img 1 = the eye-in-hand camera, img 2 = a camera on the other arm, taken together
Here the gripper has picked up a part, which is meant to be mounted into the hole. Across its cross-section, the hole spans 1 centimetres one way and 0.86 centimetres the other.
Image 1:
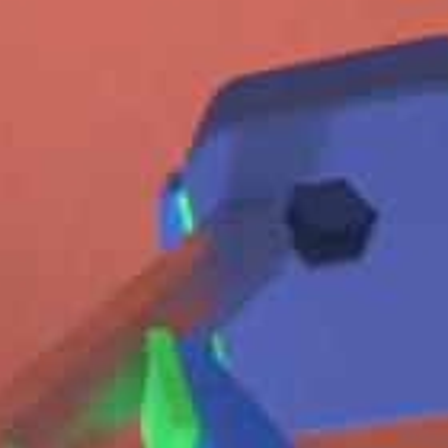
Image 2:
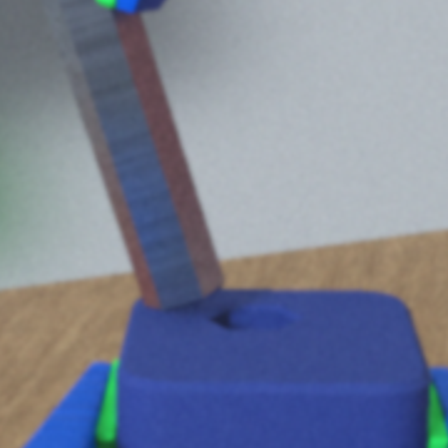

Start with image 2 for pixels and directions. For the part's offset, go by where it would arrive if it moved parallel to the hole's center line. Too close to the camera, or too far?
Too far.
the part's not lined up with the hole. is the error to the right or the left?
to the left
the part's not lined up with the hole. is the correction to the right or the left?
to the right
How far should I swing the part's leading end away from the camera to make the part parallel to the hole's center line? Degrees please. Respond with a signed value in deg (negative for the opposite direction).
1
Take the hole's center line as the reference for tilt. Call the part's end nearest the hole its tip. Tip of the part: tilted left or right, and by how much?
Right by 18°
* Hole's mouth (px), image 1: [327, 223]
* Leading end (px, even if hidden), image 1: [254, 235]
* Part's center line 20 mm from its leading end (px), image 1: [171, 310]
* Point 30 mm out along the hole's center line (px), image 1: [307, 332]
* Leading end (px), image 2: [186, 298]
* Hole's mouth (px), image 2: [252, 316]
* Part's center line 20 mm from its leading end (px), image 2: [128, 120]
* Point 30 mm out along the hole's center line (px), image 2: [256, 31]
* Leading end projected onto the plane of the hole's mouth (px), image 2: [186, 314]
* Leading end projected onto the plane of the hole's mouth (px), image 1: [255, 229]
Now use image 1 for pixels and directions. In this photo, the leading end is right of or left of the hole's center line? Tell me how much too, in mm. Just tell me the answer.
6.9 mm left
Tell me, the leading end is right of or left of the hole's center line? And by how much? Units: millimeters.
6.9 mm left
